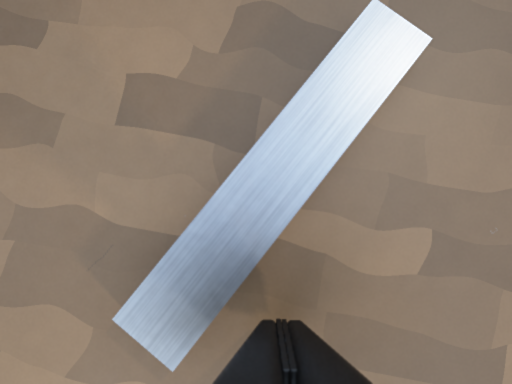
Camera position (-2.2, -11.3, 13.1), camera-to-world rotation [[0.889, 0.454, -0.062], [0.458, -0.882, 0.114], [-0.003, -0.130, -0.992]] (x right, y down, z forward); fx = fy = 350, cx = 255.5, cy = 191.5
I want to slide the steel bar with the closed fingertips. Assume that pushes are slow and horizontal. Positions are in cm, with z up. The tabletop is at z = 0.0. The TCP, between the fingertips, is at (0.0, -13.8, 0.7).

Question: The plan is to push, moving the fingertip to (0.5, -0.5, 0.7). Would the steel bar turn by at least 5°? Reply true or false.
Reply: false

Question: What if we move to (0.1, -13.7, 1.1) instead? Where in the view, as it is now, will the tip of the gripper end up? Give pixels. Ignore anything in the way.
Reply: (286, 334)
